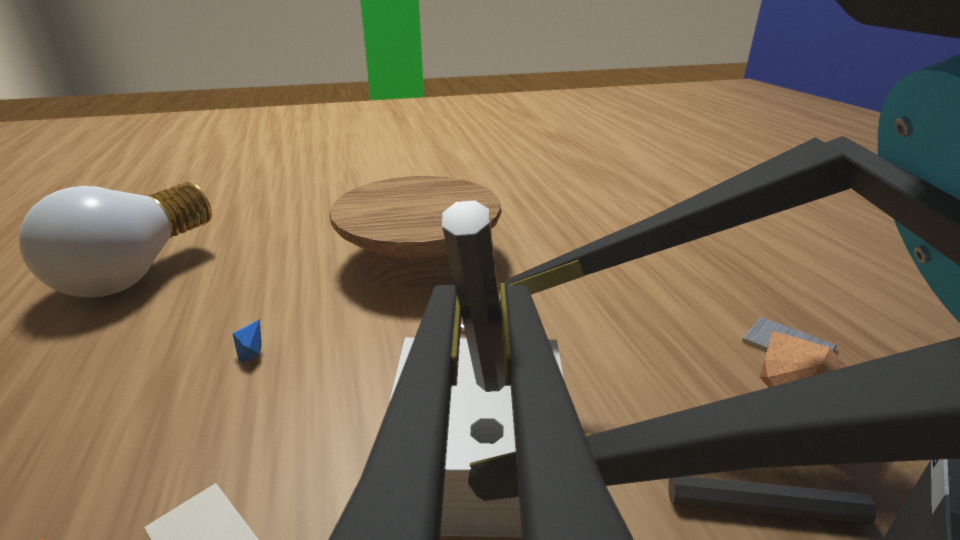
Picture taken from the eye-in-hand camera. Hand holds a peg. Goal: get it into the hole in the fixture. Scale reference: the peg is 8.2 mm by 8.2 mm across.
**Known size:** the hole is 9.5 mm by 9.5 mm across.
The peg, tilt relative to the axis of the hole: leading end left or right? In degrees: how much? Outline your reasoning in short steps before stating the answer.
Leading end at [492, 376]
50 mm back along its center line: [470, 244]
If it were straight, that would be at [494, 193]
The difference has a component of 22.7 px left
At about 5.07 px/mm, that's 22.7 / 5.07 = 4.5 mm
Its rear end leans asin(4.5 / 50) = 5° that way, so its leading end points right
Answer: 5° right

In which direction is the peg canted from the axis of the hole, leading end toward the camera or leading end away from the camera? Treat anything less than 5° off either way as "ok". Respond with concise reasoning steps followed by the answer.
If it were straight, the peg would be seen about 49° from end-on
It's seen about 29° from end-on
Its rear end leans 49 - 29 = 20° toward the camera, so its leading end points away from the camera
Answer: away

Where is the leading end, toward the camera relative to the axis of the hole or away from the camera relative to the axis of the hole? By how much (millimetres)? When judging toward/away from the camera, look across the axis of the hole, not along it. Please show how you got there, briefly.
Leading end at [492, 376], hole at [487, 430]
Gap along the axis ≈ 25.5 mm
Pushed straight in, it lands at [491, 447]
Its miss has a component of 16.6 px toward the camera
Scale that way ≈ 2.7 px/mm
Offset = 16.6 / 2.7 = 6.1 mm
Answer: 6.1 mm toward
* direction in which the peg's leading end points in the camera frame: [0.10, 0.64, 0.76]
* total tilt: 21°
